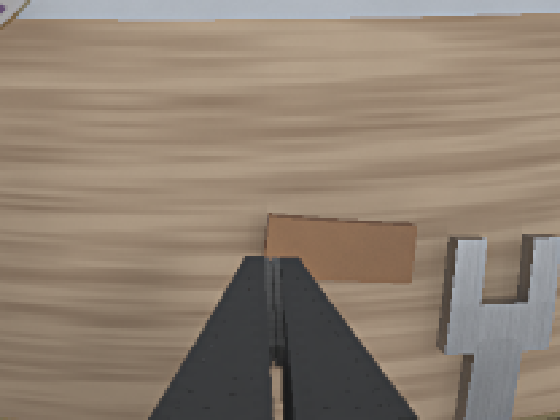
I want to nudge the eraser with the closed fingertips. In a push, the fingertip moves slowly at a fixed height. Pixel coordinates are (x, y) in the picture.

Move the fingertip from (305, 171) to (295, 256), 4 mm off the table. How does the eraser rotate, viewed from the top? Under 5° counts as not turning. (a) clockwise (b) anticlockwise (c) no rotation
b
